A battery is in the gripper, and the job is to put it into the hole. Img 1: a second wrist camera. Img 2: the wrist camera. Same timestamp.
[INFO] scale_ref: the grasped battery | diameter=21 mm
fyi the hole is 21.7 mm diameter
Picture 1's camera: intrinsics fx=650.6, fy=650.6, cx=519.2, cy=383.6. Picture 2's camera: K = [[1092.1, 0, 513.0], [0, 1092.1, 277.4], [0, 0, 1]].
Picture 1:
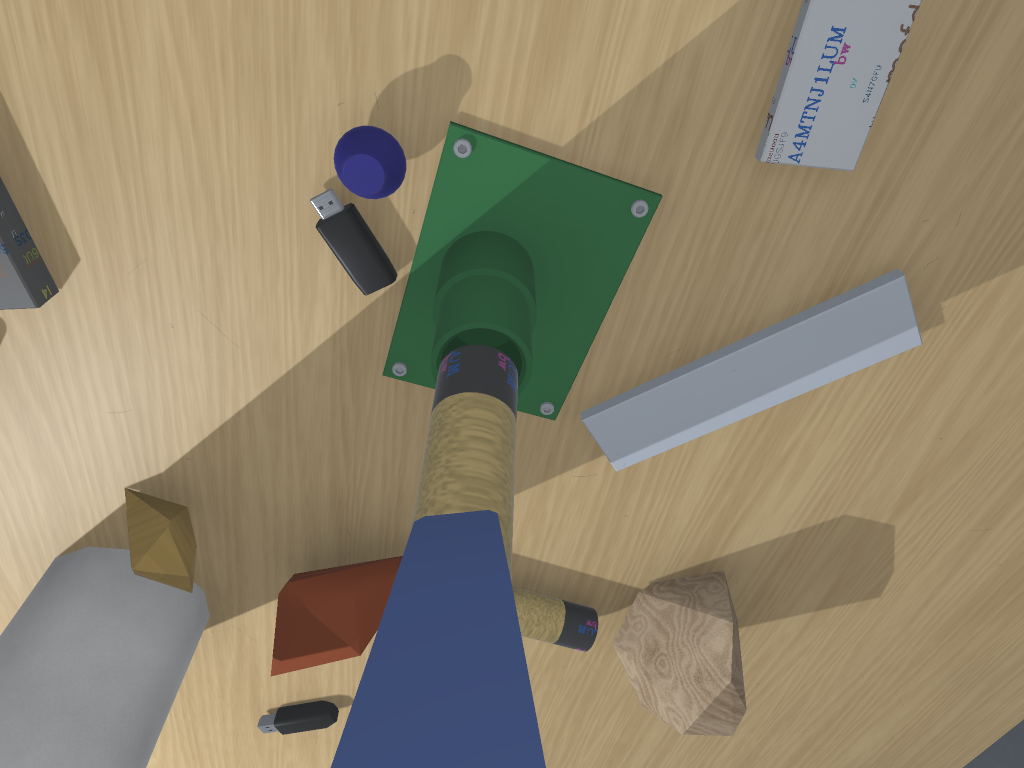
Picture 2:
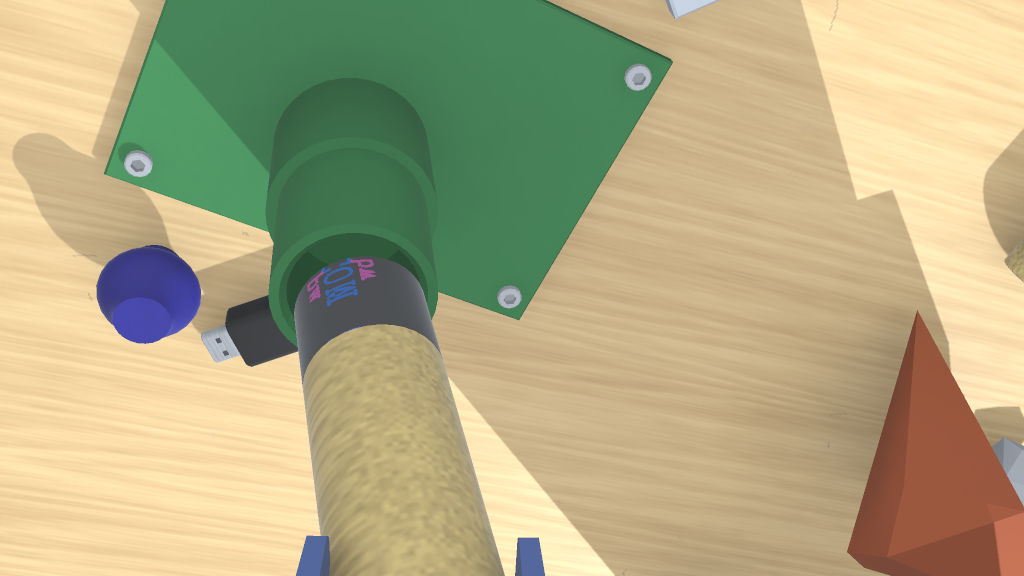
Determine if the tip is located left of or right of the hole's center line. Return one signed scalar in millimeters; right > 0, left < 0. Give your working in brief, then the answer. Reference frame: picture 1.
Tip at (478, 375), hole at (481, 366)
Gap along the axis ≈ 2.4 mm
Pushed straight in, it lands at (478, 369)
Its miss has a component of 2.6 px left
Scale that way ≈ 3.76 px/mm
Offset = 2.6 / 3.76 = 0.7 mm
So: -0.7

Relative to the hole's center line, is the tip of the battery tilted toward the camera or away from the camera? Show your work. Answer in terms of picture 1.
If it were straight, the battery would be seen about 35° from end-on
It's seen about 41° from end-on
Its tail end leans 41 - 35 = 6° away from the camera, so its tip points toward the camera
So: toward

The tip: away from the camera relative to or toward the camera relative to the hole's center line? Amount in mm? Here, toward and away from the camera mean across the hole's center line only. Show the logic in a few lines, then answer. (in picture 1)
Picture 1: tip at (478, 375), hole at (481, 366)
Picture 2: tip at (360, 309), hole at (354, 296)
Let g be the gap along the axis, d the offset away from picture 1's camera, and s the offset to the right in picture 1
s ≈ -0.7 mm
In picture 1 it looks 2.2 mm out along the axis: 0.56 g + 0.83 d = 2.2
In picture 2 it looks 0.9 mm across the axis (right is positive): 0.99 d + 0.17 s = 0.9
Solving: g = 2.4 mm, d = 1.0 mm
So: away, 1.0 mm

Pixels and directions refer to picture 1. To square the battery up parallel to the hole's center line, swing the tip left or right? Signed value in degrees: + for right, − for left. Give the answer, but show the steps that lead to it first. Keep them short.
Tip at (478, 375)
30 mm back along its center line: (469, 460)
If it were straight, that would be at (473, 450)
The difference has a component of 2.9 px left
At about 4.39 px/mm, that's 2.9 / 4.39 = 0.7 mm
Its tail end leans asin(0.7 / 30) = 1° that way, so its tip points right
So: -1
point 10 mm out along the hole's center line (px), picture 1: (480, 388)
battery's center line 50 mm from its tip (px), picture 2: (408, 544)
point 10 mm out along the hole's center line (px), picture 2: (354, 332)
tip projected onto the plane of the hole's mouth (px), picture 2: (360, 301)

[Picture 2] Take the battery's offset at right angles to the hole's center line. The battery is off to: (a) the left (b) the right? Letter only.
b
